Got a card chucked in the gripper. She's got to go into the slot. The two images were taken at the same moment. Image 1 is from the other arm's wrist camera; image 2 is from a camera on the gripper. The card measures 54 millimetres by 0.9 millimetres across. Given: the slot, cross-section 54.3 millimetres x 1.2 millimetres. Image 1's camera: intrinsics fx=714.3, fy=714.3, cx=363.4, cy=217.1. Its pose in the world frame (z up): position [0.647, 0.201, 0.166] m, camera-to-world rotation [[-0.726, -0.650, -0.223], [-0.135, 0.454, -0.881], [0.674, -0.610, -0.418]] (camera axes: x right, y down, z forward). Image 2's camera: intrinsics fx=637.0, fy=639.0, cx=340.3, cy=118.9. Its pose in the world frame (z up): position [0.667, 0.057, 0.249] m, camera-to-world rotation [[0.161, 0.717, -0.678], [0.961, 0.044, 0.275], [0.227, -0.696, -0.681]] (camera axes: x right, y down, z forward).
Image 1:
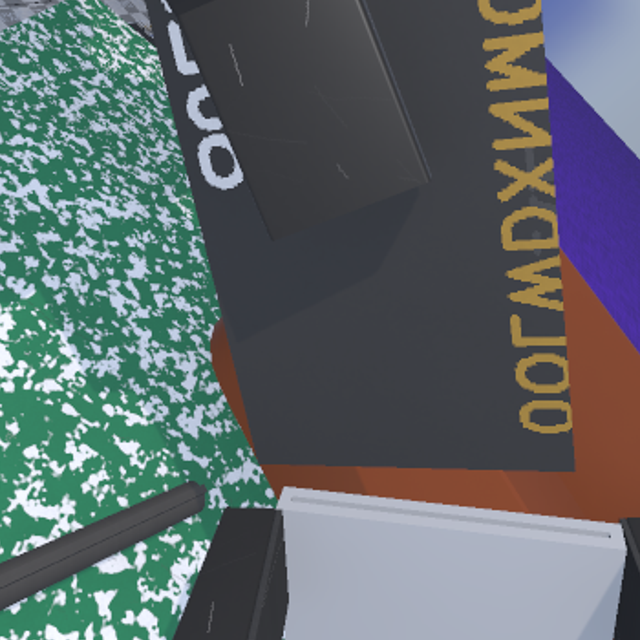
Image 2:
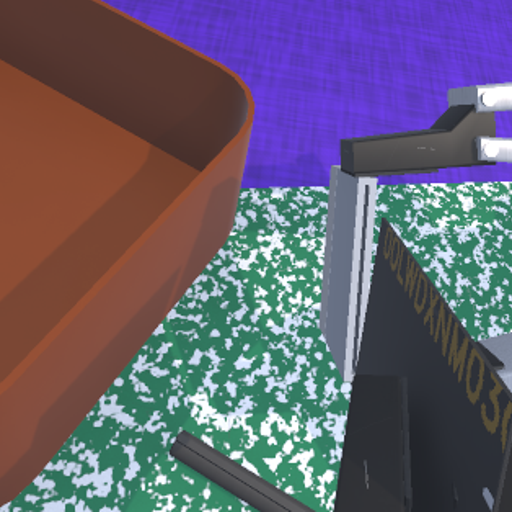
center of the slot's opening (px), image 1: (445, 516)
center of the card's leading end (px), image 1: (407, 466)
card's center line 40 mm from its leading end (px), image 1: (371, 246)
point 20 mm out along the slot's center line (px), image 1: (448, 419)
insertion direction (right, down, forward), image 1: [0.01, 0.93, 0.36]
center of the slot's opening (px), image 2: (360, 279)
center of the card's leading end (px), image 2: (367, 312)
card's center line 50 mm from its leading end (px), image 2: (414, 425)
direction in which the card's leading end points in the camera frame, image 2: [-0.15, -0.15, 0.98]
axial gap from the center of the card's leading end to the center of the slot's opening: 9.9 mm
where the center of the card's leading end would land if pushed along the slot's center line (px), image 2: (359, 302)
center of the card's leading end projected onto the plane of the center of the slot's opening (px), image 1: (407, 513)

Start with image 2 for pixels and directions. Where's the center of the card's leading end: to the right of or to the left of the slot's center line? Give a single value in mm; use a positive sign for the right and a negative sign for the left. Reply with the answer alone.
-0.3

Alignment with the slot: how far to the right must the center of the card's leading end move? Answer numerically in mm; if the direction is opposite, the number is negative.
+0.3

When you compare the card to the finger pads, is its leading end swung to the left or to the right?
left

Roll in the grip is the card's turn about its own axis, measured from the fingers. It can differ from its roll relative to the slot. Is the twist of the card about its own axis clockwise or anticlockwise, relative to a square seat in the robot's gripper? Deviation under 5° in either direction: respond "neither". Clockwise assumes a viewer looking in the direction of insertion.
clockwise

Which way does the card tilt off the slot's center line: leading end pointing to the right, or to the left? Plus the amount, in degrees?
right, 2°

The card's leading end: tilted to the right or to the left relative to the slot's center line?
right

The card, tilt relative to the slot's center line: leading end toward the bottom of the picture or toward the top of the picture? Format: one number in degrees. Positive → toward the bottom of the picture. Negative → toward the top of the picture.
-8

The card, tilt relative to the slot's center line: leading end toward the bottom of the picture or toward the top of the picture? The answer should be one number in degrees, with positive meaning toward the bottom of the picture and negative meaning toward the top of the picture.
-8

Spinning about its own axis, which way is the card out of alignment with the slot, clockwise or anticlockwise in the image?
It's out clockwise.

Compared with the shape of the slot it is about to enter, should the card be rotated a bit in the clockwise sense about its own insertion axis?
No

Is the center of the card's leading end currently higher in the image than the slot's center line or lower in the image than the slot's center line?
lower

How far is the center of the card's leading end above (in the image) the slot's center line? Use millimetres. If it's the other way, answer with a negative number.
-6.5
